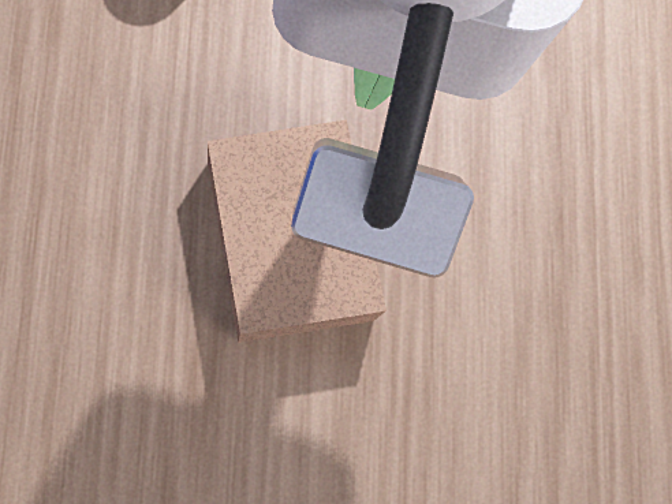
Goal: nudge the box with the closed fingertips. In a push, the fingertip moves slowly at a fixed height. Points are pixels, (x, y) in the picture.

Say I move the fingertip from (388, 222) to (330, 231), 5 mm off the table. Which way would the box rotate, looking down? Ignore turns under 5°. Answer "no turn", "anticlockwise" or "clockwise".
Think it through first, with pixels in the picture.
In the picture, it goes mostly left.
The center of mass is at (291, 232). Projected to the push's height, it's at (289, 238).
The push's line passes through the center of mass.
Pushing left, through the center of mass, slides it with almost no turn.
Answer: no turn
